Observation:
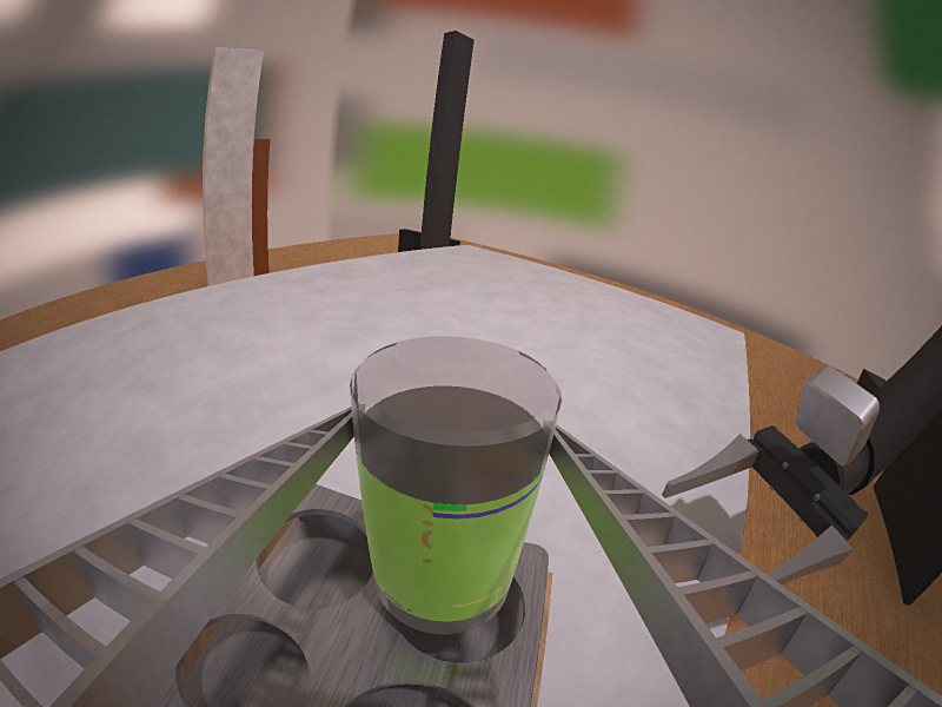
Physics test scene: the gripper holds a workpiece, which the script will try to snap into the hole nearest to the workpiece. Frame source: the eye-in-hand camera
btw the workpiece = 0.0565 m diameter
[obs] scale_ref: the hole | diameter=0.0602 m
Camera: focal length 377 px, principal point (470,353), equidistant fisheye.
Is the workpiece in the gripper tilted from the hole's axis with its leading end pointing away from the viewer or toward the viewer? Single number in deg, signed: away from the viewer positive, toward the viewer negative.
-2
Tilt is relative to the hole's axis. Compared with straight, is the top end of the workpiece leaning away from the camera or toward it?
Away
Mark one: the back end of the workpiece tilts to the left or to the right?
left
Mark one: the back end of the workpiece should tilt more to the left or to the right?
right
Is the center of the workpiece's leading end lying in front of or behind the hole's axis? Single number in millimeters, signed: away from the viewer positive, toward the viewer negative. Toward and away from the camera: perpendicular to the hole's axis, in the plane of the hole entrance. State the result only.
3.6
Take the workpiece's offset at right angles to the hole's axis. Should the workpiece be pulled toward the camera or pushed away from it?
pulled
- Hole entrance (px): (458,602)
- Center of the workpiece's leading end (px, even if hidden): (442,578)
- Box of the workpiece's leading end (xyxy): [380, 532, 503, 631]
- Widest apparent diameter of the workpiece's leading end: 123 px
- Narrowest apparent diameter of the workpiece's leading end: 99 px
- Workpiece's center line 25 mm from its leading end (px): (444,545)
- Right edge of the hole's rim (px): (525,610)
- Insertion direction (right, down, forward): [-0.11, 0.89, 0.43]
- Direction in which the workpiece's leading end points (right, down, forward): [-0.09, 0.91, 0.41]
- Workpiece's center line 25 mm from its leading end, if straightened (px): (446,546)
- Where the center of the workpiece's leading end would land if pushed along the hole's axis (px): (440,592)
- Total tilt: 2°
